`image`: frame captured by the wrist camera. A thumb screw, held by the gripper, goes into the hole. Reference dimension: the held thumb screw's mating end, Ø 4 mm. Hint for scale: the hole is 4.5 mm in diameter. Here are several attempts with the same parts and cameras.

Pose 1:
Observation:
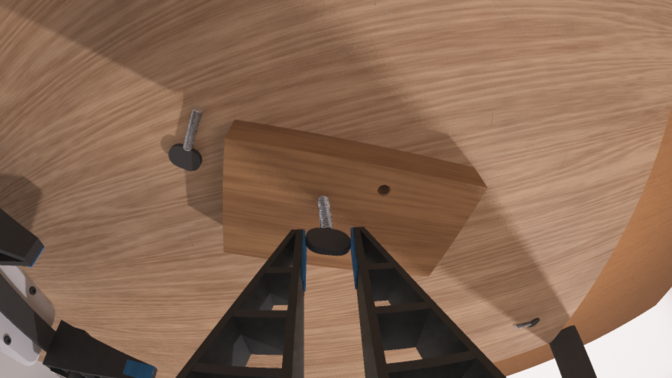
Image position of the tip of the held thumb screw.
(323, 200)
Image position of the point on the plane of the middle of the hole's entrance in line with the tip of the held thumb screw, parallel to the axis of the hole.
(323, 199)
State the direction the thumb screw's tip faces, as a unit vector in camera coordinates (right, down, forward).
[-0.11, -0.53, 0.84]

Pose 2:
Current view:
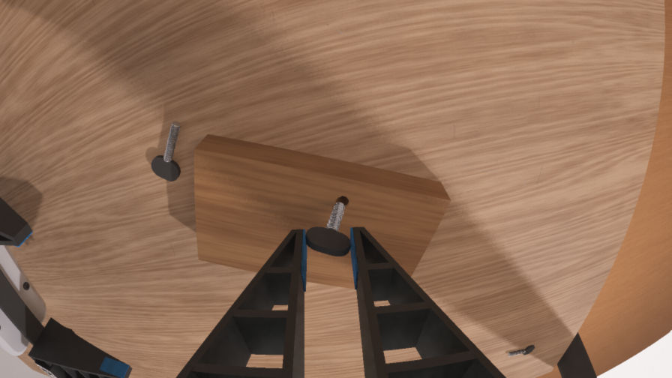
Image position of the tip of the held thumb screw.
(339, 206)
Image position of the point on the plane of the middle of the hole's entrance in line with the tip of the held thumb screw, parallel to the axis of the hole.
(339, 202)
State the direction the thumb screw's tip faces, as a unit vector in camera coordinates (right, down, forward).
[0.16, -0.41, 0.90]

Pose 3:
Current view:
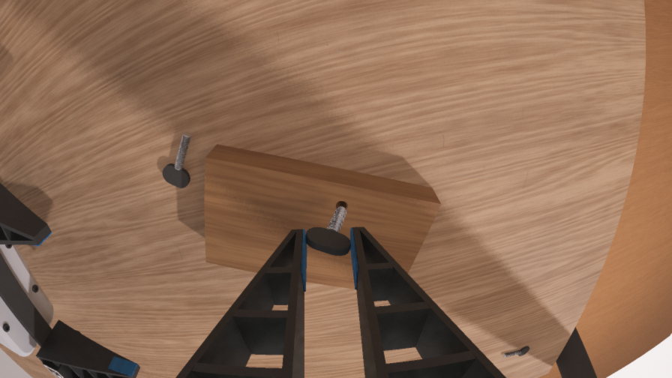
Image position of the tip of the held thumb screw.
(341, 211)
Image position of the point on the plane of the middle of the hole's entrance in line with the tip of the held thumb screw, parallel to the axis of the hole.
(340, 195)
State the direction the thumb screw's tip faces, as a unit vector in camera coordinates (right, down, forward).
[0.19, -0.34, 0.92]

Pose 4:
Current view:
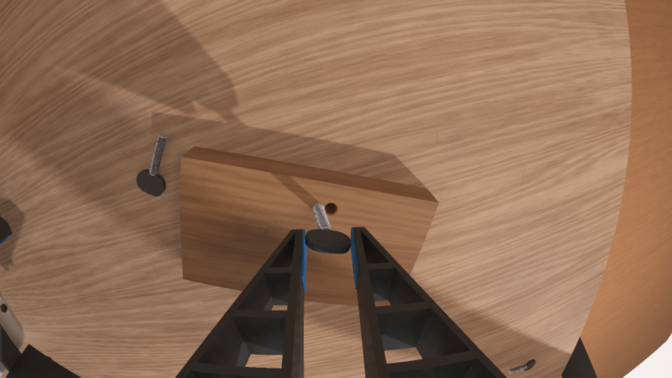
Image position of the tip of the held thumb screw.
(318, 208)
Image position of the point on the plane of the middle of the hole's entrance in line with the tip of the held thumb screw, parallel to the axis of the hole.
(318, 207)
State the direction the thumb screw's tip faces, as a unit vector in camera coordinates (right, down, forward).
[-0.20, -0.39, 0.90]

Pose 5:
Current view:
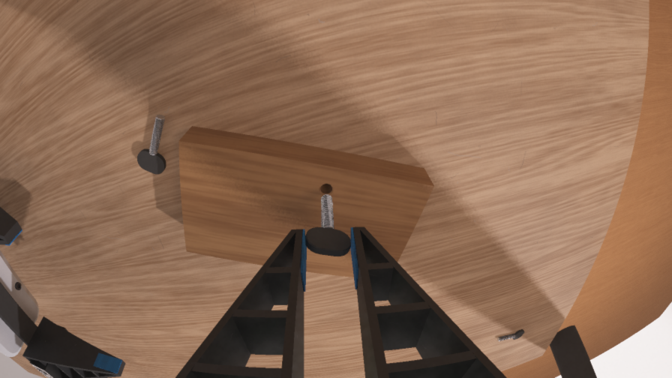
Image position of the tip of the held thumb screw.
(326, 198)
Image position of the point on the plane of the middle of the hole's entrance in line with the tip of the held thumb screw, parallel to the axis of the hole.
(326, 189)
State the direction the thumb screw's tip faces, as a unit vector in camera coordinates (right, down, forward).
[-0.05, -0.55, 0.83]

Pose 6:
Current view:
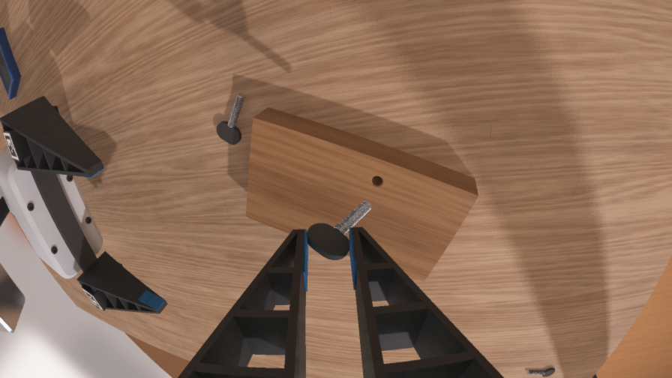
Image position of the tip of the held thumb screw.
(366, 205)
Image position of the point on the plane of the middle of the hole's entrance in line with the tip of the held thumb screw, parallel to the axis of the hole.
(375, 176)
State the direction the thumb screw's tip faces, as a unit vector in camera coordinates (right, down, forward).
[0.58, -0.44, 0.69]

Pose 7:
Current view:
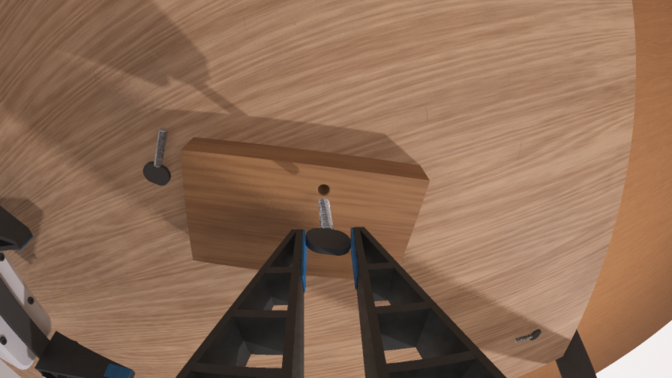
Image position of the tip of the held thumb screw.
(323, 202)
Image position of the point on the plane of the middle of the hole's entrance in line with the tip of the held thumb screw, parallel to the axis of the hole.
(323, 190)
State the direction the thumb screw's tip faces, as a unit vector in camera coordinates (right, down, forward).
[-0.10, -0.49, 0.87]

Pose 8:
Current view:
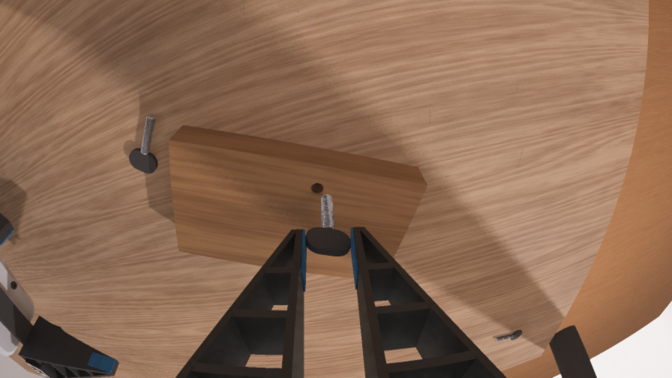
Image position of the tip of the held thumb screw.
(326, 198)
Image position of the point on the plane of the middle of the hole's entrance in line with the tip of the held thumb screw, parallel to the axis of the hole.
(326, 191)
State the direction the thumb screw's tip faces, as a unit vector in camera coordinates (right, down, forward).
[-0.05, -0.55, 0.83]
